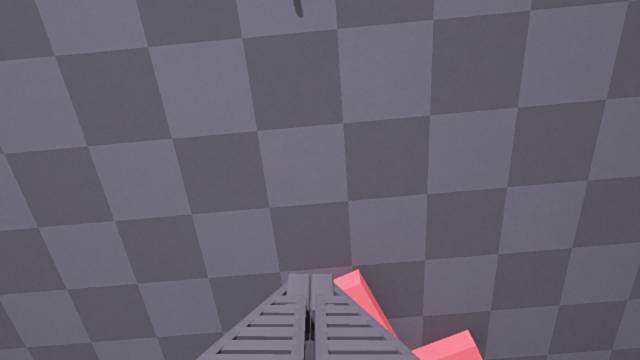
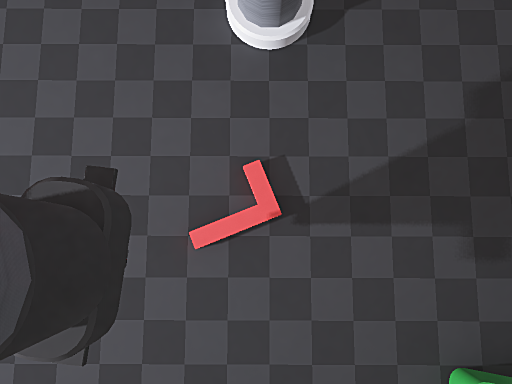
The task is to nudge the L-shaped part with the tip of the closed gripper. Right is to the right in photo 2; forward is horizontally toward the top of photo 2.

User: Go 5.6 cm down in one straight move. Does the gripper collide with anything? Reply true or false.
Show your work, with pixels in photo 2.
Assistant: Path of the gripper's tip: (119, 257) to (141, 254)
Height above the table: 6.6 cm to 1.0 cm
Nothing is in the way.
Answer: false
